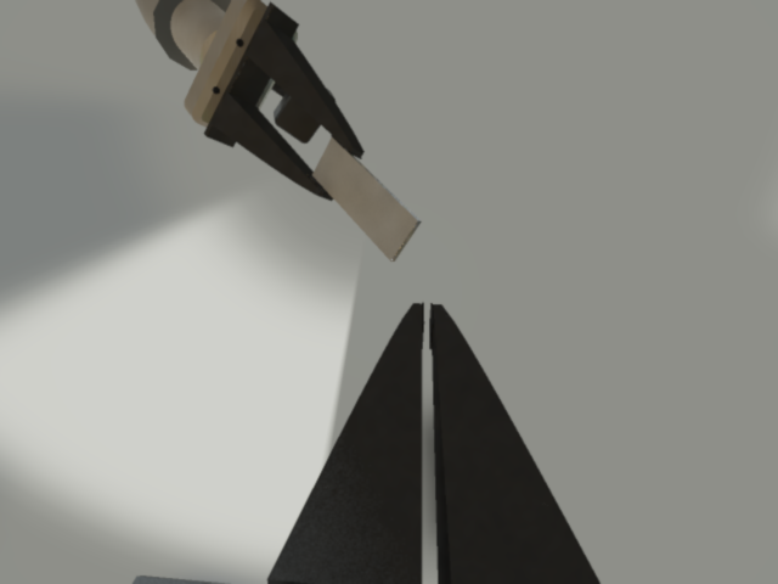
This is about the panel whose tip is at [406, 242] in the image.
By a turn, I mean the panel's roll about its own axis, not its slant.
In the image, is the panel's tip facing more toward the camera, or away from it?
toward
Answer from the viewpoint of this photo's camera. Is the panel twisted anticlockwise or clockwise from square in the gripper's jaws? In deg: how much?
anticlockwise, 7°
